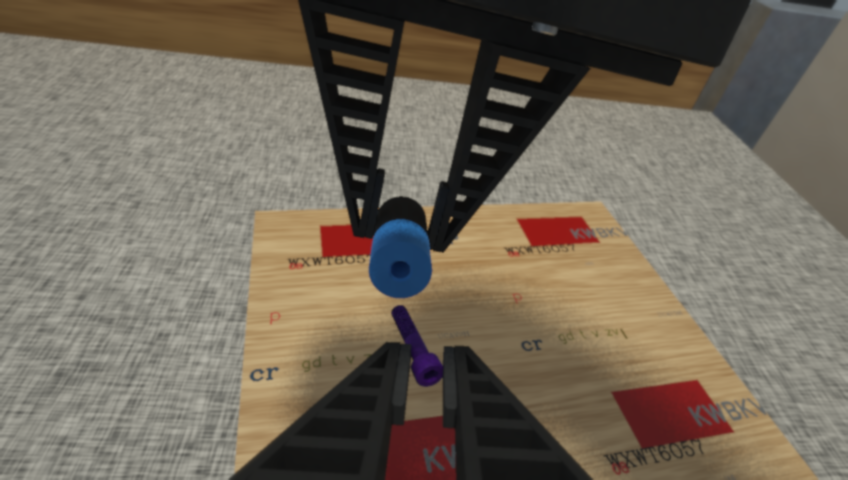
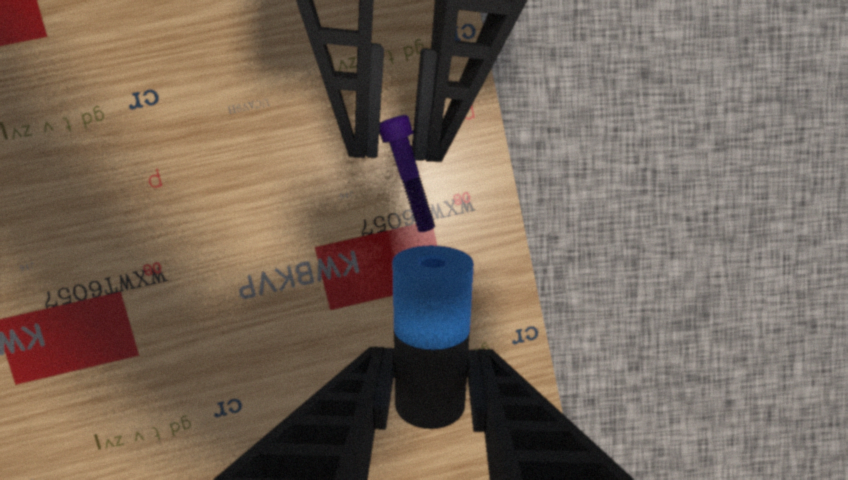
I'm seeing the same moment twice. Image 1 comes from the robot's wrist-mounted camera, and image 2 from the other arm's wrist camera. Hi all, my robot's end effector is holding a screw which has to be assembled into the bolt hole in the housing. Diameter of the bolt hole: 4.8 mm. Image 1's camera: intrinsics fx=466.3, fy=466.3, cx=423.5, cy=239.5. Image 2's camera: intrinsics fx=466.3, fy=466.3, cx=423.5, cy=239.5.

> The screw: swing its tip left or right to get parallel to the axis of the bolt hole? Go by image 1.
right
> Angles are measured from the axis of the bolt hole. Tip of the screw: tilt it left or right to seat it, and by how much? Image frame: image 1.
Right by 17°
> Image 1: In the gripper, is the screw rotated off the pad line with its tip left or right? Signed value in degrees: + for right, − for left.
-21
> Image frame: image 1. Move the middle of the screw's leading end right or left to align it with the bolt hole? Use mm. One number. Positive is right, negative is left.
+0.3
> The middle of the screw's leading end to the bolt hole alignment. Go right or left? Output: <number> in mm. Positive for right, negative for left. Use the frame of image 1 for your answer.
+0.3
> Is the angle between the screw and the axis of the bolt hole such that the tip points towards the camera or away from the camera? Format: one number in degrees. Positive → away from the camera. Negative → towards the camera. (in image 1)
-4
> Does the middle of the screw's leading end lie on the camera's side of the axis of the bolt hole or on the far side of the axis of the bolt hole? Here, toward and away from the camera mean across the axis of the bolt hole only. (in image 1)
far side
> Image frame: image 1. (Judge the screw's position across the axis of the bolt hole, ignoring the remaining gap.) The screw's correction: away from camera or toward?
Toward the camera.
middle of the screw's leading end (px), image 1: (398, 311)
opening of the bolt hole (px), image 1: (400, 270)
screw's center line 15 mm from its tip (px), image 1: (418, 351)
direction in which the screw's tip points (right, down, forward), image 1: [-0.33, -0.44, 0.83]
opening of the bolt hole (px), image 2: (433, 261)
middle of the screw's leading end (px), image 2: (426, 228)
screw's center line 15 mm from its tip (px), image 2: (404, 158)
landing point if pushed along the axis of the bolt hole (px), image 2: (426, 241)
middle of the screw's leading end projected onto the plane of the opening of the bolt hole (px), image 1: (398, 304)
